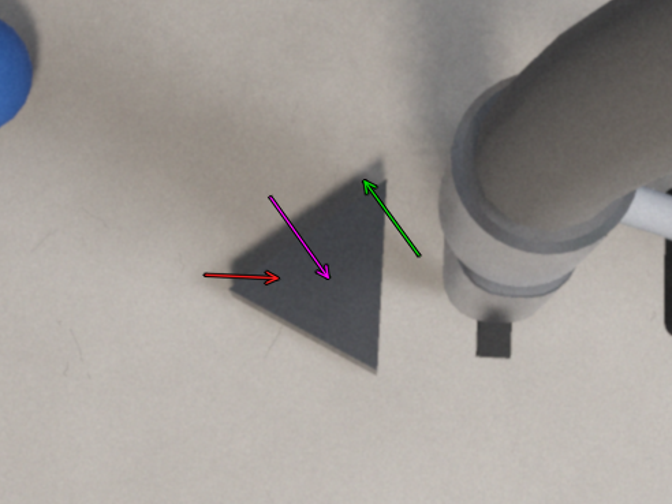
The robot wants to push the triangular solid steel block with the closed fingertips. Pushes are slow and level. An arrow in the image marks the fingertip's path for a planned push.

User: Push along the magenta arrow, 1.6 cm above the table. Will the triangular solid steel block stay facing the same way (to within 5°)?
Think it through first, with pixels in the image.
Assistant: The push goes from (270, 197) to (327, 277).
In the image, it goes mostly down.
The center of mass is at (331, 282).
The push's line passes through the center of mass.
Pushing down, through the center of mass, slides it with almost no turn.
Answer: Yes.
